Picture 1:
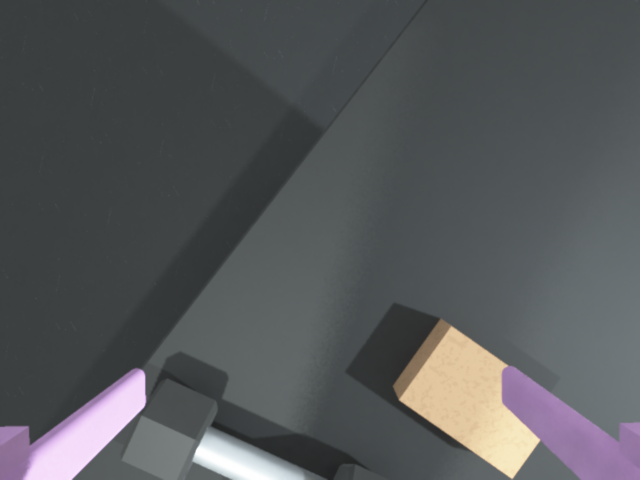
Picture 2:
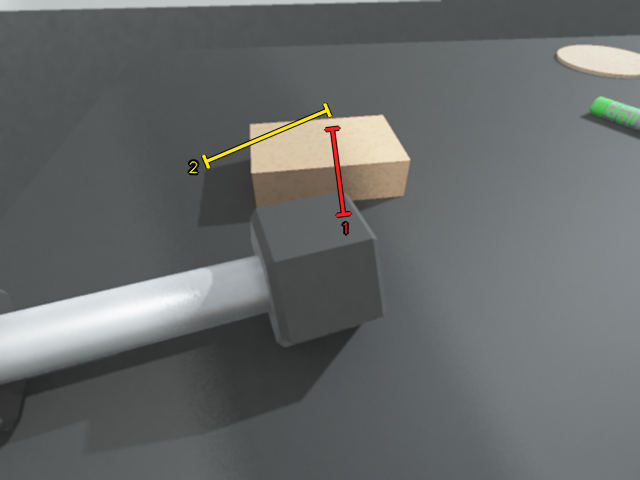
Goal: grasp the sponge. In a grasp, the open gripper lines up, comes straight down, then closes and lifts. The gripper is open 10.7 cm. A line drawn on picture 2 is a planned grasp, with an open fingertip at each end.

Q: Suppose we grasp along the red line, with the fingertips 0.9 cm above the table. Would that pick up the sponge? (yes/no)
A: yes
